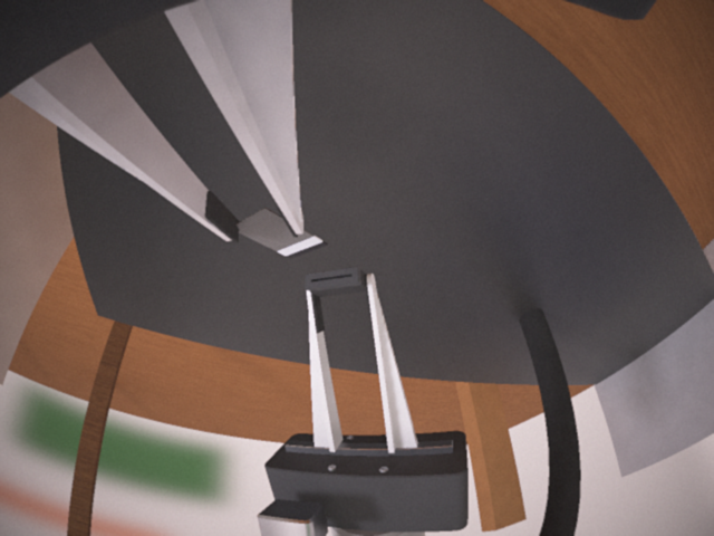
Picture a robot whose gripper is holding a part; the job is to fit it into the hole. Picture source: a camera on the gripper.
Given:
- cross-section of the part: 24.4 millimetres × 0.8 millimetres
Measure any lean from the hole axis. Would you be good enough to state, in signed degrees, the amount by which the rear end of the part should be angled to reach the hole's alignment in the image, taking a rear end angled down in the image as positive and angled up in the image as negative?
+5°
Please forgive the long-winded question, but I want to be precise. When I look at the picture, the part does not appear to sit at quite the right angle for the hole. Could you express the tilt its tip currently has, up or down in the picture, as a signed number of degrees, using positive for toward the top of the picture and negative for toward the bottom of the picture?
-5°
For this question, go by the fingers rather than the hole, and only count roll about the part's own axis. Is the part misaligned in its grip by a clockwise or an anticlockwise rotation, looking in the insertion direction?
Clockwise
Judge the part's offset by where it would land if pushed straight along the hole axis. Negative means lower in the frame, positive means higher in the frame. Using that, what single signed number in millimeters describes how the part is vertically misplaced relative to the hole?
+5.0 mm
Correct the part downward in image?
Yes
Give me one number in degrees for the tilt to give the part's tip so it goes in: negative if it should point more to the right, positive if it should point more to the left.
+18°
